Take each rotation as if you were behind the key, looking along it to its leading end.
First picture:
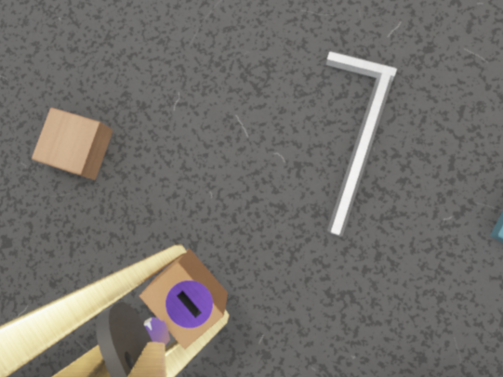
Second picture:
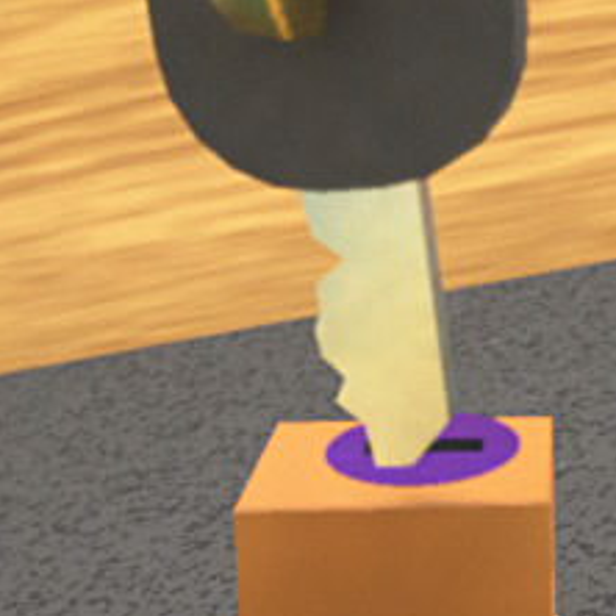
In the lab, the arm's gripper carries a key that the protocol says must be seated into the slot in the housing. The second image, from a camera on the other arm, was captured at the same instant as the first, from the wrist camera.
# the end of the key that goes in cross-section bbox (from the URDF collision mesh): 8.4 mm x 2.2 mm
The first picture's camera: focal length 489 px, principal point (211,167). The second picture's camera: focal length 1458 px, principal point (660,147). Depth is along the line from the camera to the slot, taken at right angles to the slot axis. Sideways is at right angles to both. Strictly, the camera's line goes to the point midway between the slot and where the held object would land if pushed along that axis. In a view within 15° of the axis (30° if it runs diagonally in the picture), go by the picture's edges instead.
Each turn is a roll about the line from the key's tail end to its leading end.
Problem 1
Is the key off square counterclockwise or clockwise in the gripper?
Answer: counterclockwise
